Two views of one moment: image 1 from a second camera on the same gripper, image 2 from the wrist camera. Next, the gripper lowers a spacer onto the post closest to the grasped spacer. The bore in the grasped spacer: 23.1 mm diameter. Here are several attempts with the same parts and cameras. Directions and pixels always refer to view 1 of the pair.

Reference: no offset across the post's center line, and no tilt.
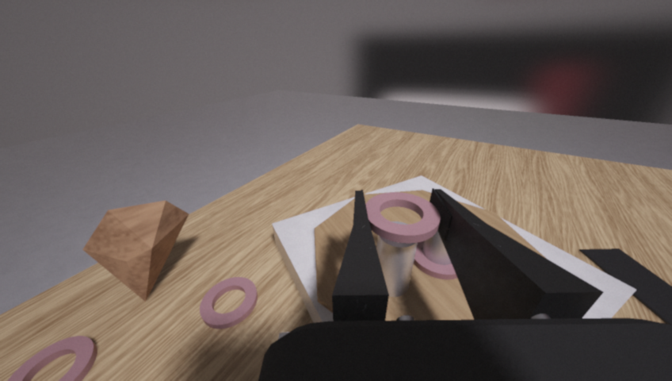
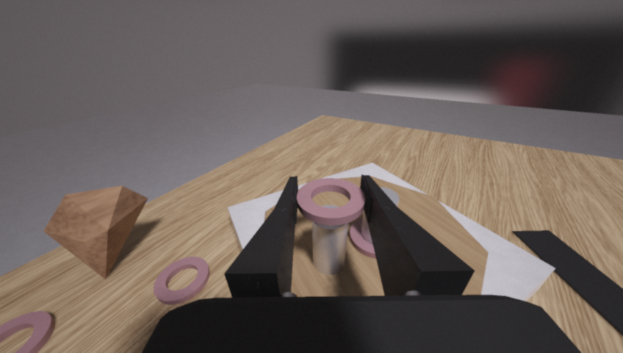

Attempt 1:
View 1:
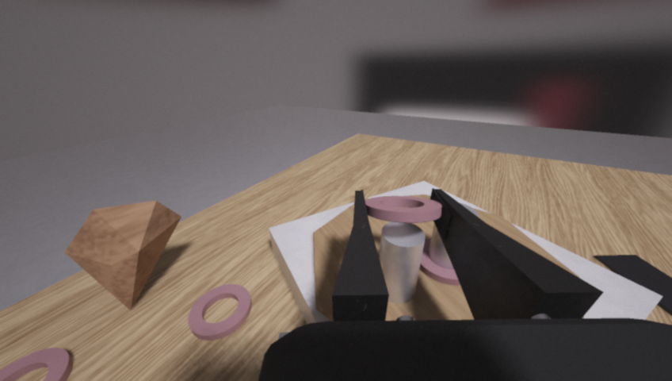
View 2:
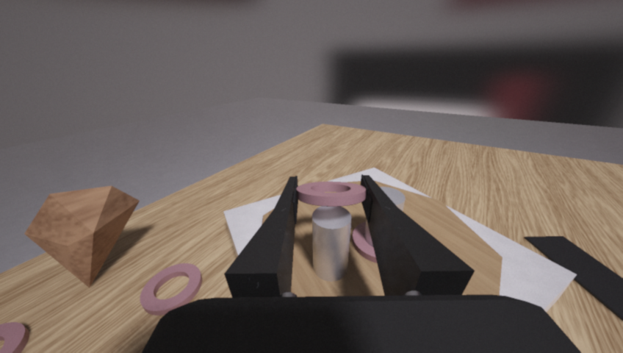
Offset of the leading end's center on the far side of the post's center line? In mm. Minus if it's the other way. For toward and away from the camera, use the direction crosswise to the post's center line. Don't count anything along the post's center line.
6.4
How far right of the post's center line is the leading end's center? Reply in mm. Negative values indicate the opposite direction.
-2.2
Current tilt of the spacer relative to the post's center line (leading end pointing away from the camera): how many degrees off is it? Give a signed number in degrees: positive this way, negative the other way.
-17
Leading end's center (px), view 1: [401, 212]
